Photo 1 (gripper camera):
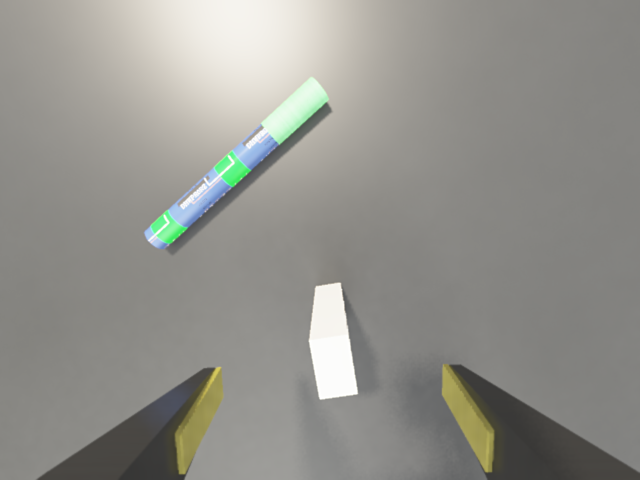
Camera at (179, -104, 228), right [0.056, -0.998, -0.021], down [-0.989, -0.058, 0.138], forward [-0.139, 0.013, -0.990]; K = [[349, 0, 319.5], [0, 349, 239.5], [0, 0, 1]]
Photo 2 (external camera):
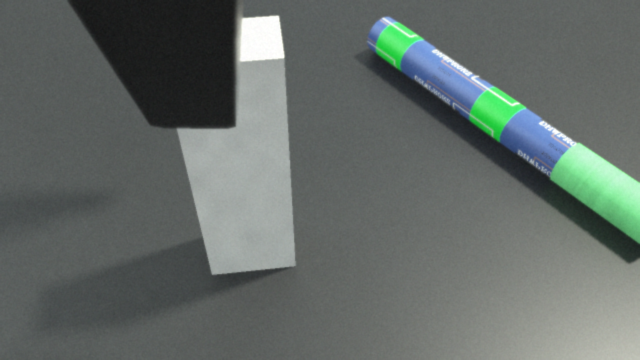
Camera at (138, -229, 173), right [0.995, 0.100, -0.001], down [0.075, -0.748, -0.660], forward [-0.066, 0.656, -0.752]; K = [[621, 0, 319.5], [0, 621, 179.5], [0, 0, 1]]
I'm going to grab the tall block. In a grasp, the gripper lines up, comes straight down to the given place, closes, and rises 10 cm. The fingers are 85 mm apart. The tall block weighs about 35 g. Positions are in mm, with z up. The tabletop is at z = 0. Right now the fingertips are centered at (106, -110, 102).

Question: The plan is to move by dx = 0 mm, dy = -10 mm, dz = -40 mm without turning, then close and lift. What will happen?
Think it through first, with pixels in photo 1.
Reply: Open fingertips: (265, 340) and (435, 337)
Their height above the table: 61 mm
Way in: clear.
The fingers overlap it by 24 mm from their tips.
Width at the pads: 20 mm
Once gripped, the pads press on it head-on.
Weight: about 35 g
Center of mass: (332, 328), 2 mm horizontally from the middle of where it's gripped
The pads can hold that.
Answer: It's held firmly, and lifts cleanly.
